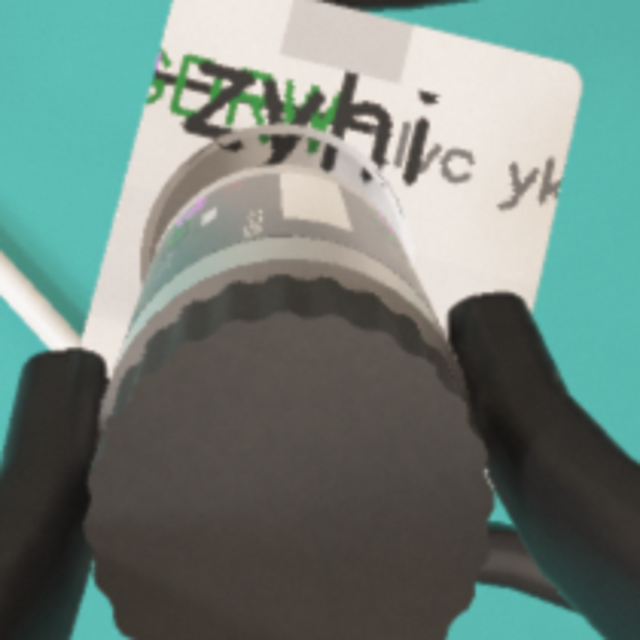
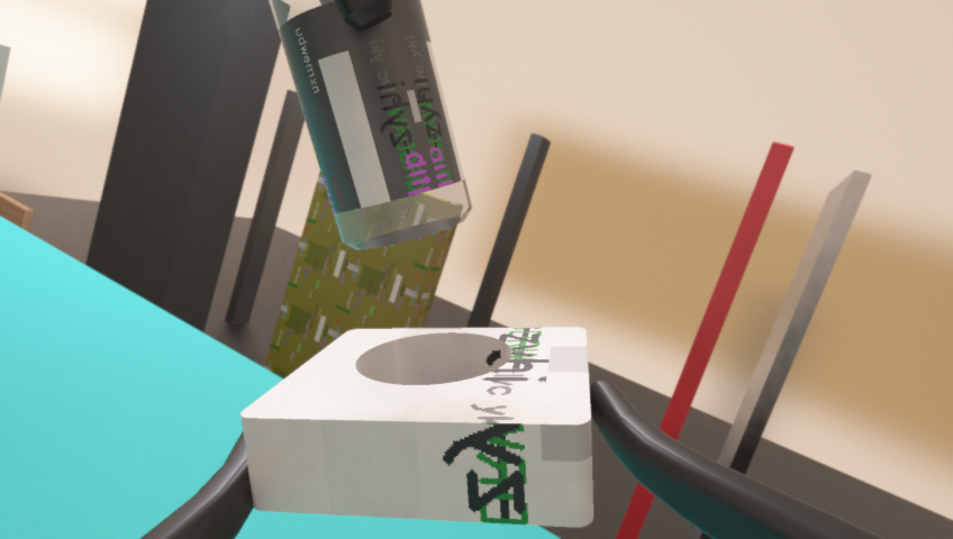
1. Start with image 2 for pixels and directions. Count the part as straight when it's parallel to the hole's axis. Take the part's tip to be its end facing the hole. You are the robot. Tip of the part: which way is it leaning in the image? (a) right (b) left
a
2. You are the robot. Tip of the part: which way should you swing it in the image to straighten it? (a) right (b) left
b
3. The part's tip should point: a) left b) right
a
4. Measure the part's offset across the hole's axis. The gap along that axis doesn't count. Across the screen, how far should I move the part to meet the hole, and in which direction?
3.1 mm to the right
